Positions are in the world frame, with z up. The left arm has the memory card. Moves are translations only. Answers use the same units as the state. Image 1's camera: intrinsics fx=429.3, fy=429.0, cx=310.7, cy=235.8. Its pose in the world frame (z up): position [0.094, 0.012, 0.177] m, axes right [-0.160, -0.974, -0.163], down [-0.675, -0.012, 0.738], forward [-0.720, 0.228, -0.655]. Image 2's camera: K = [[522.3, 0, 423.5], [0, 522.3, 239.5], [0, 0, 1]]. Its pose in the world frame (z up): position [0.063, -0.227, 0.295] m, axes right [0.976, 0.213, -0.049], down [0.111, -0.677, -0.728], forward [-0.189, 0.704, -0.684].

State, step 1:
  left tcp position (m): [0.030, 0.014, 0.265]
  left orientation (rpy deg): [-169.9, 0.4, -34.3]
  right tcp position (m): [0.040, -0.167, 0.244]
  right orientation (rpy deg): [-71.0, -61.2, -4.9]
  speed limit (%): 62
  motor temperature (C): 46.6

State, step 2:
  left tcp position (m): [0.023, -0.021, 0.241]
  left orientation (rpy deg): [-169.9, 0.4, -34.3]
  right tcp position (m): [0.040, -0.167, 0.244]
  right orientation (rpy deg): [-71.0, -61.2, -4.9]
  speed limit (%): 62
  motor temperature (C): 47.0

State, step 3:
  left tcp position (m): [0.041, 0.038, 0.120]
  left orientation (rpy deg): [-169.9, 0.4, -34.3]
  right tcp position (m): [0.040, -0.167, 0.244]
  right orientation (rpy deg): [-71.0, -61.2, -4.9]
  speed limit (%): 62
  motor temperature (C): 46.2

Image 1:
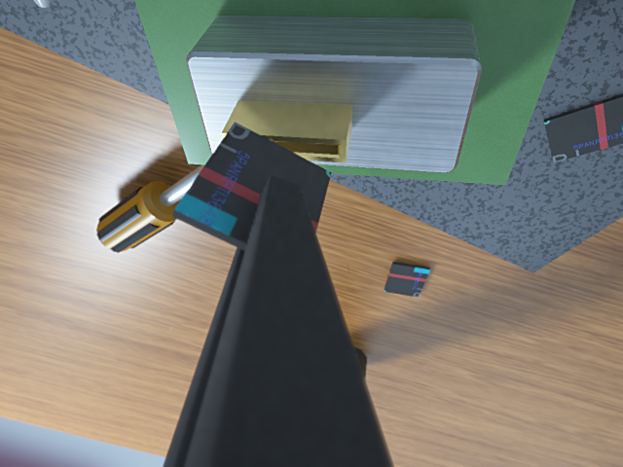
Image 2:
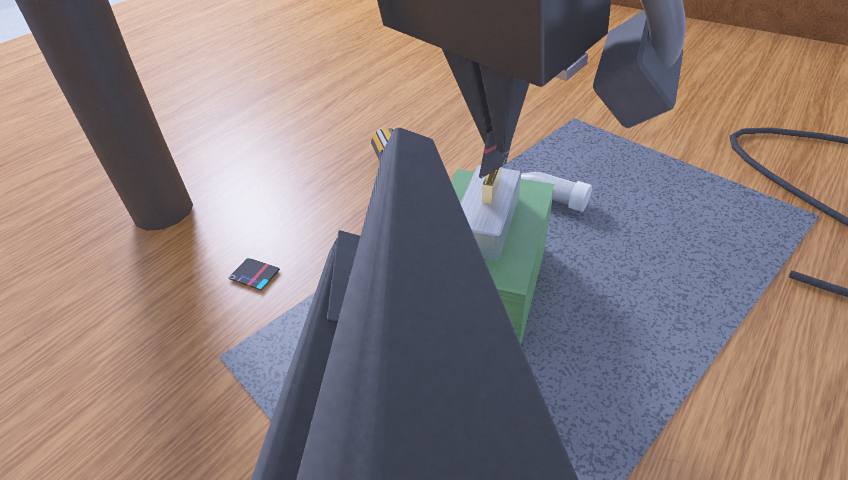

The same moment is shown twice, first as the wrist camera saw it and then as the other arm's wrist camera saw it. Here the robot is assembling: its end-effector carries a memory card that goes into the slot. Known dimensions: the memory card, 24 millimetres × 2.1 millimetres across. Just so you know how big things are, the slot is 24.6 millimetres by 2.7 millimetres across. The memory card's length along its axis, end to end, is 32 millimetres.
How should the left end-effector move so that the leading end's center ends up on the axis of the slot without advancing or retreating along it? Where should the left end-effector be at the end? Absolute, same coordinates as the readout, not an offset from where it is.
[0.041, 0.038, 0.120]
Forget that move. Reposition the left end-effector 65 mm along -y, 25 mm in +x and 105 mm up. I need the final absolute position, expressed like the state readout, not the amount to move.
[0.066, -0.027, 0.225]
